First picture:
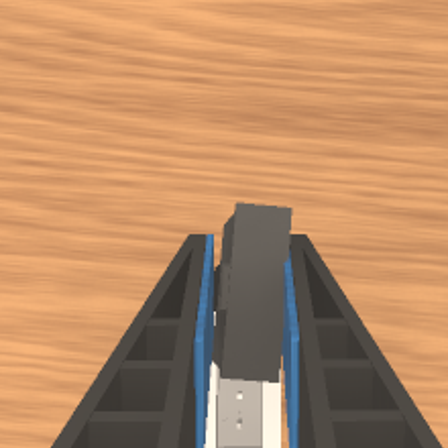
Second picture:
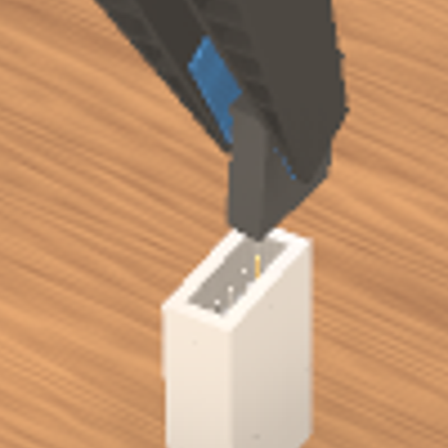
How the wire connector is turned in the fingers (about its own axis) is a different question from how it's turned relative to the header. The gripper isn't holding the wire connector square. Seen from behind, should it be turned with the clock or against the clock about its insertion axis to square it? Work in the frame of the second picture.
It should be turned against the clock.
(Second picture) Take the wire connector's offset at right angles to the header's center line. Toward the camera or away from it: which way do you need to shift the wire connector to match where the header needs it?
Toward
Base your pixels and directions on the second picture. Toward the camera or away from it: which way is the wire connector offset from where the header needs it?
Away
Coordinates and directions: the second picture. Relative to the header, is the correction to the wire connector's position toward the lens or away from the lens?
Toward the lens
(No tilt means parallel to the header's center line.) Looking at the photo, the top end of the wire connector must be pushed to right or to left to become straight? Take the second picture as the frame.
left
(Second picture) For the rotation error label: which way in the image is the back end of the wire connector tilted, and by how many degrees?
Right, 3.5°
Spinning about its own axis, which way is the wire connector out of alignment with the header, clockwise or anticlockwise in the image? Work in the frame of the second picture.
It's out clockwise.
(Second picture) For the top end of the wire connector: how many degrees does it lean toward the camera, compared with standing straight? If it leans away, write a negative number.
+4.5°
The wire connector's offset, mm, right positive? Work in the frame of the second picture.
7 mm
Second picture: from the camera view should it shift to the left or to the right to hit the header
to the left
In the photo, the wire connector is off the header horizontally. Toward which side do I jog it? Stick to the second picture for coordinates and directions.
The left side
